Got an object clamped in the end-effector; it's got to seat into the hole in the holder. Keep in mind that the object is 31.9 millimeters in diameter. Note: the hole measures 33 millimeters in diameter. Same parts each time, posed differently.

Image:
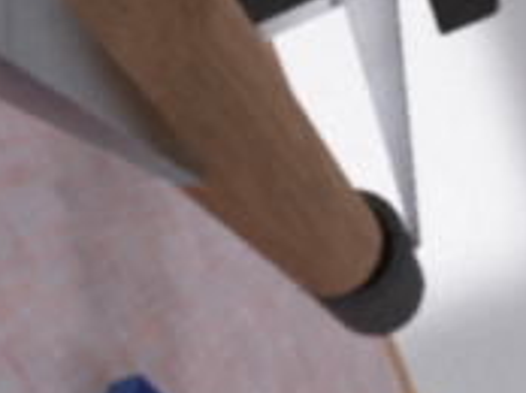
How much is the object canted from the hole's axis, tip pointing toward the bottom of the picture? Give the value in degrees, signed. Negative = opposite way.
1

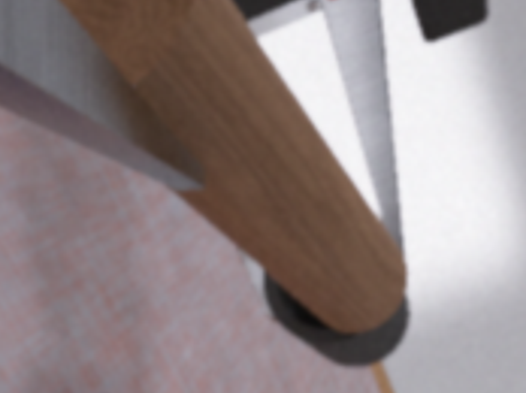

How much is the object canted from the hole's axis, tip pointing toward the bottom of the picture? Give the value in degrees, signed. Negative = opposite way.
8

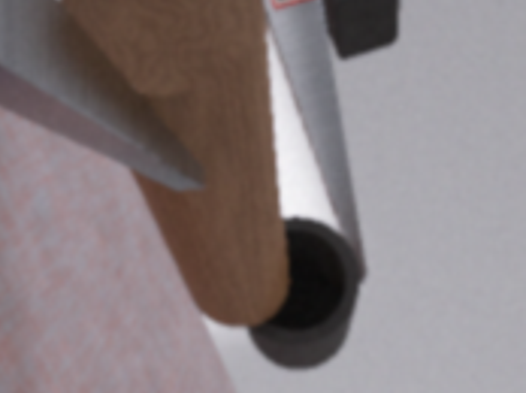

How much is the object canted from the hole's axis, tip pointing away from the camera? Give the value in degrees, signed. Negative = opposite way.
-6

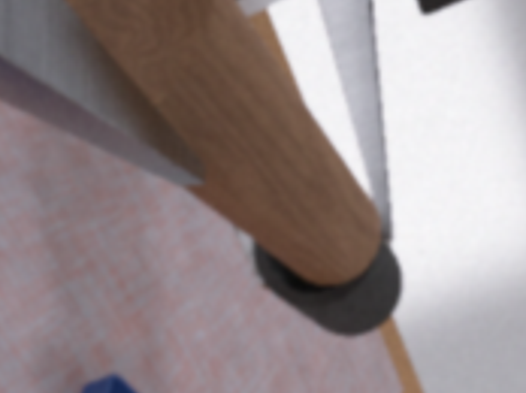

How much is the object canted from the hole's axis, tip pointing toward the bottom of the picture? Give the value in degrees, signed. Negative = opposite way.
-1

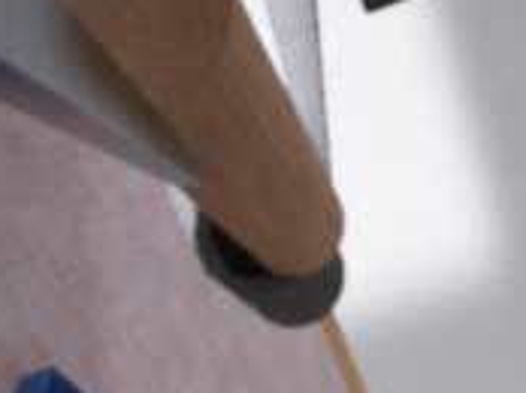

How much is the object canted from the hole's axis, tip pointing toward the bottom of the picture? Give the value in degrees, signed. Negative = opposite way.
-3
